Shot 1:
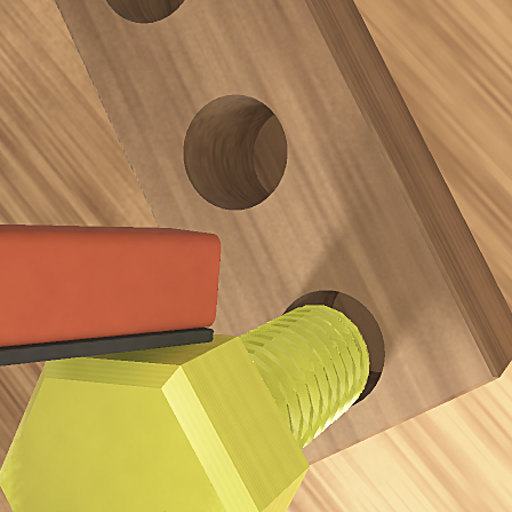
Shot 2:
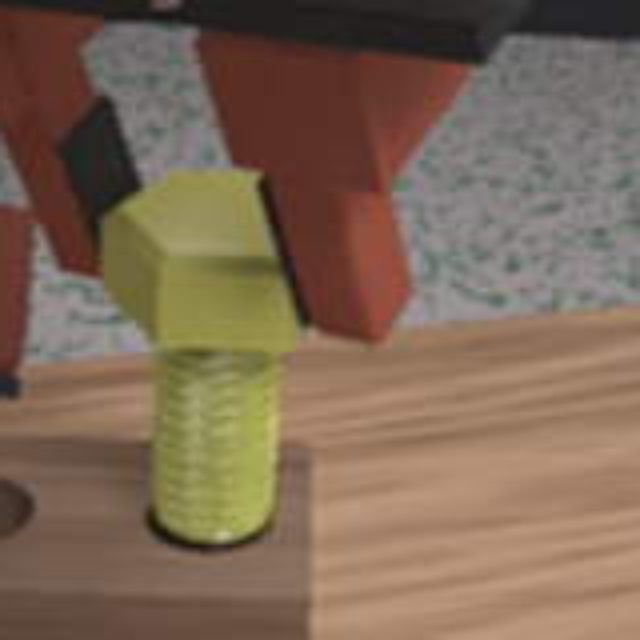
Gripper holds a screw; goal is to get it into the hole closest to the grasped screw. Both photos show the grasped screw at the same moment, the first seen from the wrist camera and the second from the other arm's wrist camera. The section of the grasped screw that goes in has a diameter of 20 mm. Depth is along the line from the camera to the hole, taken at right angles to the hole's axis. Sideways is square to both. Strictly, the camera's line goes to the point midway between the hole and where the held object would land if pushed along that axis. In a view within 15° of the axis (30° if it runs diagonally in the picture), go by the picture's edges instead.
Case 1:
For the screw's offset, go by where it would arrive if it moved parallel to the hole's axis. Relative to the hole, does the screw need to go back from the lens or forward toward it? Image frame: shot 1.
Forward toward the lens, 1 mm.
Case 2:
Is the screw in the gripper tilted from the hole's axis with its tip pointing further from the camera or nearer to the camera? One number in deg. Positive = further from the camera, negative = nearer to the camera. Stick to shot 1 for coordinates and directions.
-5
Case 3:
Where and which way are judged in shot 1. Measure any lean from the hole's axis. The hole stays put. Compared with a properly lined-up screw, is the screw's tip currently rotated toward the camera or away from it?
The tip is rotated 5° toward the camera.
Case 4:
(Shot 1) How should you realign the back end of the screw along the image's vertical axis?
Tilt it up
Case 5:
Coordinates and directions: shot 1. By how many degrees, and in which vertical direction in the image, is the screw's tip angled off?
2° up
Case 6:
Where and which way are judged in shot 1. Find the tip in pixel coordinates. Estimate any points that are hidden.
(320, 358)
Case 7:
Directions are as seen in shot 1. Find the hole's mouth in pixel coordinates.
(328, 349)
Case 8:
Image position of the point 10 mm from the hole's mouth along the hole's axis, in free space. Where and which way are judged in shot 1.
(305, 362)
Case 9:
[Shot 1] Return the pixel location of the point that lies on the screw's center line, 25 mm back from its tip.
(246, 408)
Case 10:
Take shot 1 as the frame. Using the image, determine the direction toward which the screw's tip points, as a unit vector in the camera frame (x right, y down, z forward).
[0.32, -0.09, 0.94]
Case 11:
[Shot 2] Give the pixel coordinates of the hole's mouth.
(208, 516)
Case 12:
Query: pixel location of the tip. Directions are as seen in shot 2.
(211, 507)
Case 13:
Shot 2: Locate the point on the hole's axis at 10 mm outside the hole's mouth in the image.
(208, 465)
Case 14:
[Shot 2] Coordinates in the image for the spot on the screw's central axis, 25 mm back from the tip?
(217, 380)
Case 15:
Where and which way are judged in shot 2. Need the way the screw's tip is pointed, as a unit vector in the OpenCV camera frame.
[-0.10, 0.82, 0.56]
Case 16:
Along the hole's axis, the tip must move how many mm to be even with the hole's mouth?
3 mm
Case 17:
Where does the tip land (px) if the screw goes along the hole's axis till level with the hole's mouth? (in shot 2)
(211, 519)
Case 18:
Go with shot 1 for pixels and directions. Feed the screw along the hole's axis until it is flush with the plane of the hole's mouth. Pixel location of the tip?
(325, 354)
